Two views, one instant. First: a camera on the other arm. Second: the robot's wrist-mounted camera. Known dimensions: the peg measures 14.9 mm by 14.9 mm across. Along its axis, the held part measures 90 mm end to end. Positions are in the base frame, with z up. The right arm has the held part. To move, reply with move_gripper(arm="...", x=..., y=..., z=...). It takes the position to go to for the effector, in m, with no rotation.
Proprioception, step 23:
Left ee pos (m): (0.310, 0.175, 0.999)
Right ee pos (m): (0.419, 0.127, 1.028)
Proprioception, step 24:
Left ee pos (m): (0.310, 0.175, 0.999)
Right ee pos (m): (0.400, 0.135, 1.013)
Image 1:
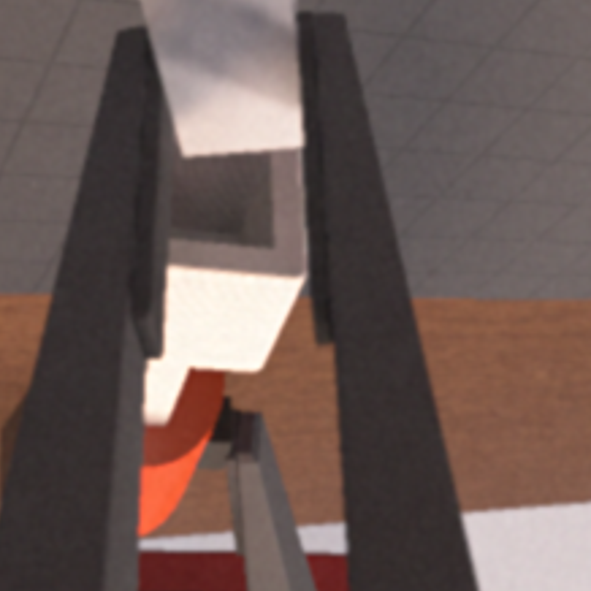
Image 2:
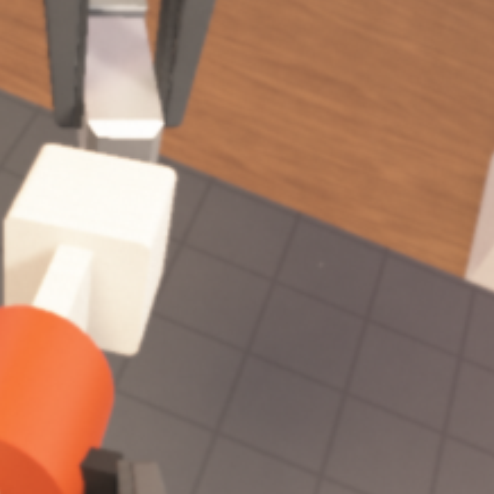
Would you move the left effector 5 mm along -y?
move_gripper(arm="left", x=0.310, y=0.170, z=0.999)
